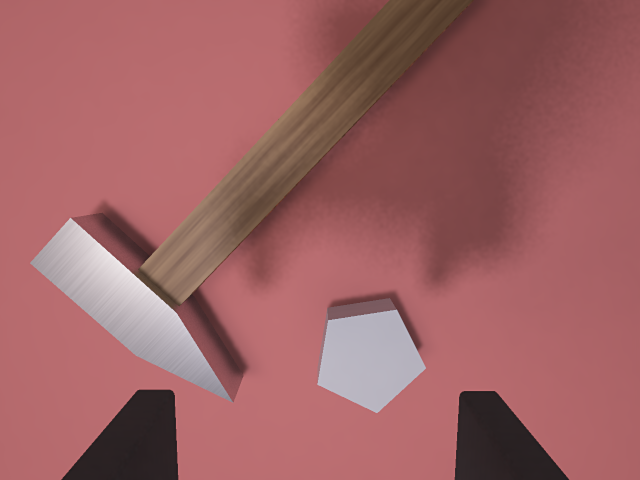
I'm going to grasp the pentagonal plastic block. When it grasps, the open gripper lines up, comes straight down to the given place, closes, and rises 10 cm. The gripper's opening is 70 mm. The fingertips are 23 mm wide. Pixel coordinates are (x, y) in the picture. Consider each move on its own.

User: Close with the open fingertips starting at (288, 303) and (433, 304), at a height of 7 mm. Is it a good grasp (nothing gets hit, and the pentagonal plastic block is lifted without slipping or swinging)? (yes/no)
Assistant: yes

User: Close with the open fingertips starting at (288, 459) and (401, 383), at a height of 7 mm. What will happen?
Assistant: A finger hits the pentagonal plastic block on the way in.

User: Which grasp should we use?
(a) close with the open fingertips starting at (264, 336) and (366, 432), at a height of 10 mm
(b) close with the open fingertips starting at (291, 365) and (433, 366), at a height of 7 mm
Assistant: (b)

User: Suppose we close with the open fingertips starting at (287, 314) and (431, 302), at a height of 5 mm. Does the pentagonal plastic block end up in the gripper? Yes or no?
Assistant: Yes

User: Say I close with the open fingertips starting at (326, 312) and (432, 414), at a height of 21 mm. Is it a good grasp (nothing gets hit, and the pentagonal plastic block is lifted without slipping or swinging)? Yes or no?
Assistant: No

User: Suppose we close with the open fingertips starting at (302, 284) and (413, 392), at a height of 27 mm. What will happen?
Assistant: The fingers miss it, and close on air.

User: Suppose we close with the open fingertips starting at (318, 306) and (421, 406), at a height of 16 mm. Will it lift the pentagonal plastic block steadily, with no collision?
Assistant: Yes

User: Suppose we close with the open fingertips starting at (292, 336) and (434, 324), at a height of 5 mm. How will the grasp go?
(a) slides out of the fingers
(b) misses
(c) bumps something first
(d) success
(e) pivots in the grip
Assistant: d

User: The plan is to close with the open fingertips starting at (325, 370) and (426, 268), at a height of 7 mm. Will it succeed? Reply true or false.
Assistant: false

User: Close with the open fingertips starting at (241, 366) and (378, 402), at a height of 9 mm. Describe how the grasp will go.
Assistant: A finger hits the hammer on the way in.
